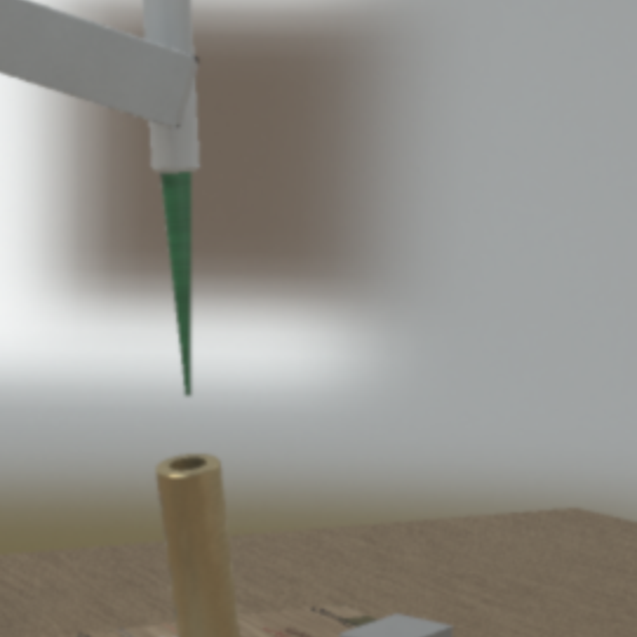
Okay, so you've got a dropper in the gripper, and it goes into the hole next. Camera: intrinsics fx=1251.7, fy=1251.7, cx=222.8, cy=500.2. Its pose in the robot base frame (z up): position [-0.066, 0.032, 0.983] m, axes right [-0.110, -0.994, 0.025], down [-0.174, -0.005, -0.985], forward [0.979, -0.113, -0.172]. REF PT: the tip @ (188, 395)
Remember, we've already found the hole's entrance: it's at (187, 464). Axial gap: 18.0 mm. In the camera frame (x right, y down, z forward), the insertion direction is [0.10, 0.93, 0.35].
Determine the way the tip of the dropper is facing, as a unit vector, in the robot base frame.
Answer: [0.09, -0.08, -0.99]

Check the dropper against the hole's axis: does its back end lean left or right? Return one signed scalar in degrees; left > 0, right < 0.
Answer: -4

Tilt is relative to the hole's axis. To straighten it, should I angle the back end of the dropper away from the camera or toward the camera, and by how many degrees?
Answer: Toward the camera, 5 degrees

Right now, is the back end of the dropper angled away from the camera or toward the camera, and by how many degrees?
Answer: Away from the camera, 5 degrees
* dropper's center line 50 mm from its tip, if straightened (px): (164, 194)
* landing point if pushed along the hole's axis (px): (196, 463)

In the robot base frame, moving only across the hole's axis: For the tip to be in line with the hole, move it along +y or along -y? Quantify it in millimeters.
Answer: +y, 2.1 mm

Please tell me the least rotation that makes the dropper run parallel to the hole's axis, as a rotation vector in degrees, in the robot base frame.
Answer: [-4, -5, 0]

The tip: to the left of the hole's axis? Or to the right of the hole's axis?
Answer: right

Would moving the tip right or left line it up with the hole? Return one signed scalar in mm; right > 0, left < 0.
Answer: -2.1
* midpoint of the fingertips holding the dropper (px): (187, 91)
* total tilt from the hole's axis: 6°
